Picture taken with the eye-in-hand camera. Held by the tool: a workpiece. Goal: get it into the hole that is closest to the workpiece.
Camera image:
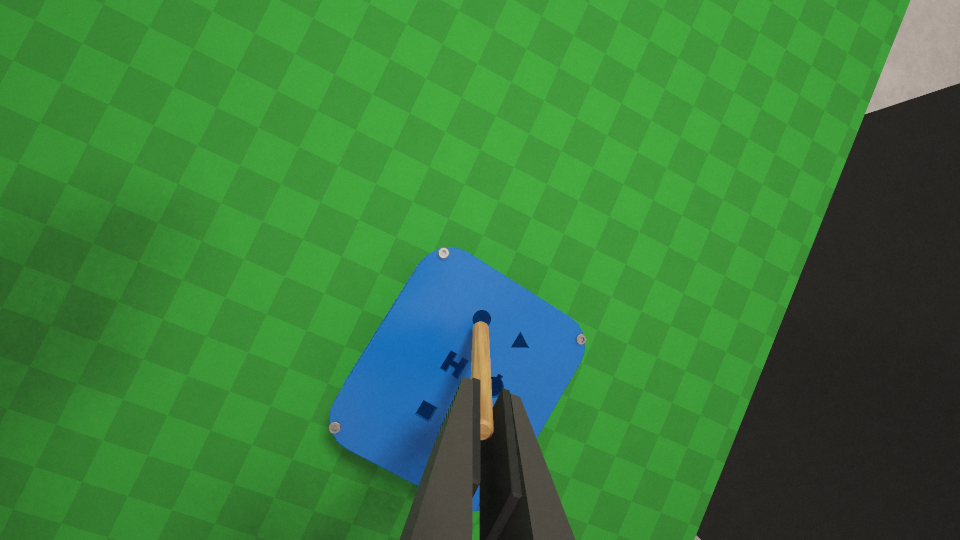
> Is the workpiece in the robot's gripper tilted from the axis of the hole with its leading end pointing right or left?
Right

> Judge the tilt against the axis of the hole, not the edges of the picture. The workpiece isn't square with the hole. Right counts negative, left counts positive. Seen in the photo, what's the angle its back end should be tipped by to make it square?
-9°

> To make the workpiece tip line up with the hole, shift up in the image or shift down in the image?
Up

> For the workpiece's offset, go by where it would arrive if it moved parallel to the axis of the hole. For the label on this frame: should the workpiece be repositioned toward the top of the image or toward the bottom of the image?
Top

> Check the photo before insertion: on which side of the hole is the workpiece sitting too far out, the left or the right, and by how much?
The left, 1.3 mm

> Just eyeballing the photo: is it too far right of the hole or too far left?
It's too far left.

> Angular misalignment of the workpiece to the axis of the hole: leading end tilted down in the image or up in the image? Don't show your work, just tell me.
Up

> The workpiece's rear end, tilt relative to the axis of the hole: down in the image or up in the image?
Down

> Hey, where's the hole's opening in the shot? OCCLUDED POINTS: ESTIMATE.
(481, 319)

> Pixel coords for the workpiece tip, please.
(480, 328)

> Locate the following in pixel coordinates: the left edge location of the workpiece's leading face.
(474, 327)

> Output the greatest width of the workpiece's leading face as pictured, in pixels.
12

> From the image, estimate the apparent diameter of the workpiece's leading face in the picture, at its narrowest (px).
11

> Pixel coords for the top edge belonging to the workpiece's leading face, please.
(480, 322)

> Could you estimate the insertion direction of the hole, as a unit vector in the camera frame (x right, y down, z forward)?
[-0.17, -0.01, 0.99]

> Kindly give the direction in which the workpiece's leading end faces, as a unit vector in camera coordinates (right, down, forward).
[0.00, -0.29, 0.96]

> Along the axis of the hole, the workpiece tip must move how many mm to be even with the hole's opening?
Unclear from nearly end-on: roughly 0 to 10 mm. A side view would settle it.

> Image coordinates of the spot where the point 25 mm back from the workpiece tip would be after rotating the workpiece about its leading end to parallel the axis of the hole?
(493, 339)

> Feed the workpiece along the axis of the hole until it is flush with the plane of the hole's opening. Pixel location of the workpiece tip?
(478, 326)
